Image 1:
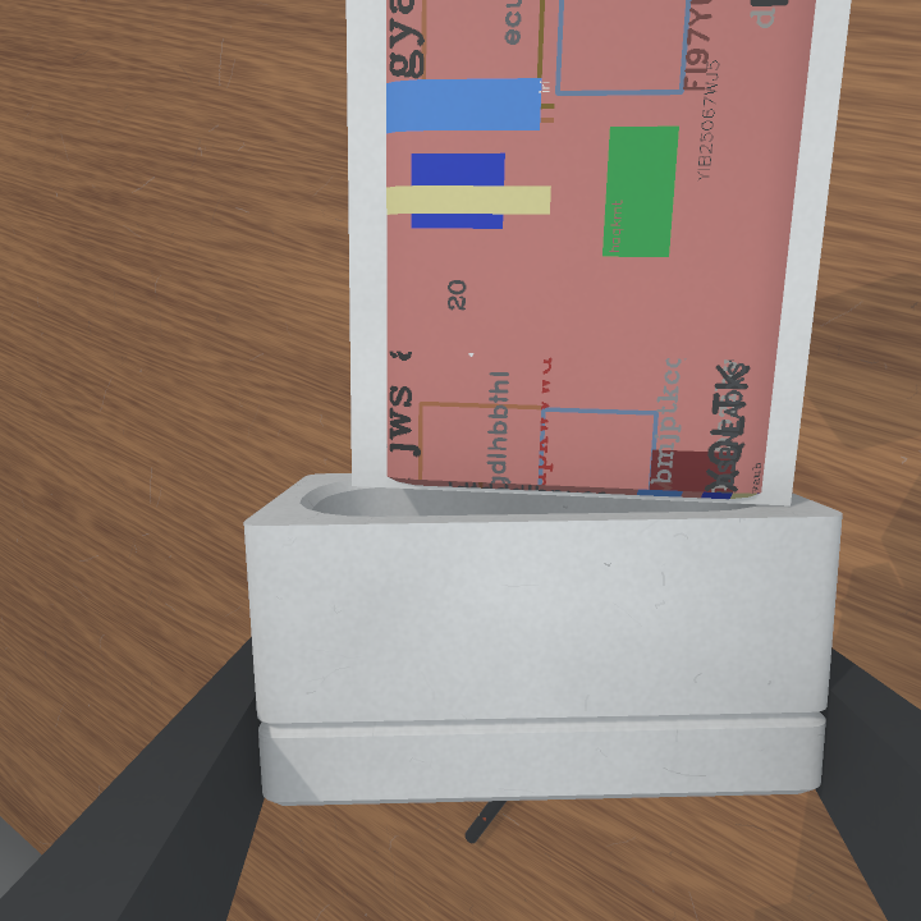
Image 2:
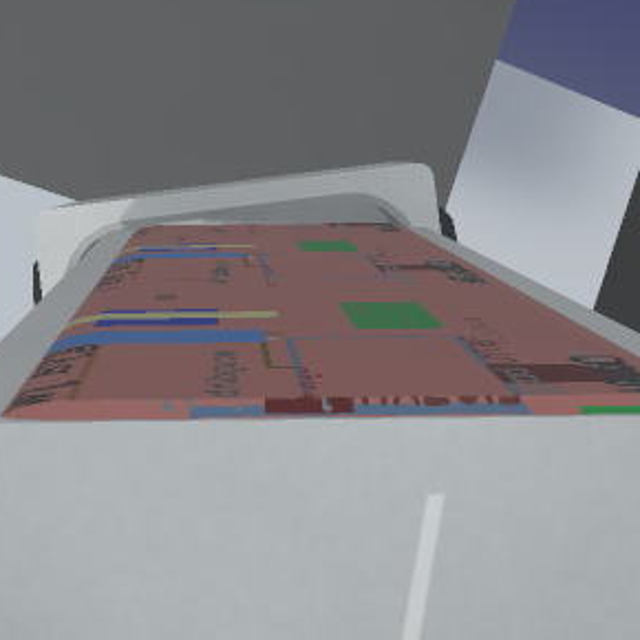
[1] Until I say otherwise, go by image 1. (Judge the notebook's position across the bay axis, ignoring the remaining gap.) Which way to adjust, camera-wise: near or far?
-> Near.
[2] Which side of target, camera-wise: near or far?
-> Far.
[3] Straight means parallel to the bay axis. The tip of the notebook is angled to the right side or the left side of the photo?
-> It is angled to the left side.
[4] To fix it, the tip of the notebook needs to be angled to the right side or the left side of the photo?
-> It needs to be angled to the right side.
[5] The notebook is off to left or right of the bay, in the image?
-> Right
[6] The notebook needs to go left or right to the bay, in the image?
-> Left
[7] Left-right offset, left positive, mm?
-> -5 mm
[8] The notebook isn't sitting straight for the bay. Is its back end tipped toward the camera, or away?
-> Toward
